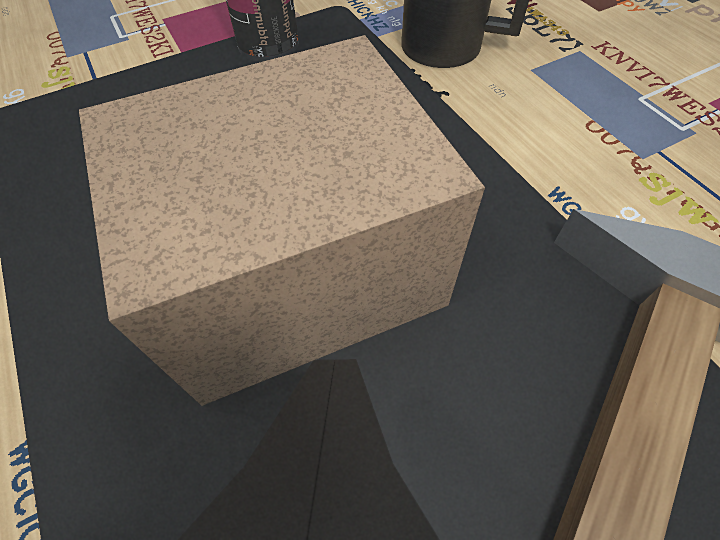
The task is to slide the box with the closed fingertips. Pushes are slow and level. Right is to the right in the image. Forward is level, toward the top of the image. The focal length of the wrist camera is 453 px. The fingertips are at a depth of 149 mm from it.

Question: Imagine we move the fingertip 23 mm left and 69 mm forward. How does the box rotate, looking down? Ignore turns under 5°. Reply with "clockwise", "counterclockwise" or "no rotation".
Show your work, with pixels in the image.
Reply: The push goes from (335, 377) to (286, 215).
In the image, it goes mostly up.
The center of mass is at (284, 218). Projected to the push's height, it's at (272, 171).
The push's line passes through the center of mass.
Pushing up, through the center of mass, slides it with almost no turn.
Answer: no rotation

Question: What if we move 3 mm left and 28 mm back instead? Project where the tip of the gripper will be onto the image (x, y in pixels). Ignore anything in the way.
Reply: (323, 470)

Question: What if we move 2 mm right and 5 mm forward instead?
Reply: (342, 363)

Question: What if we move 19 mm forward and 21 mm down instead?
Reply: (340, 347)

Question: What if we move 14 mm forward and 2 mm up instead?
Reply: (336, 336)

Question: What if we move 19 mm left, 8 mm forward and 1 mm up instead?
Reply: (279, 354)

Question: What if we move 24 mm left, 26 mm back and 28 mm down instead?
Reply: (271, 474)

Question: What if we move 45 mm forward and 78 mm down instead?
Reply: (347, 345)
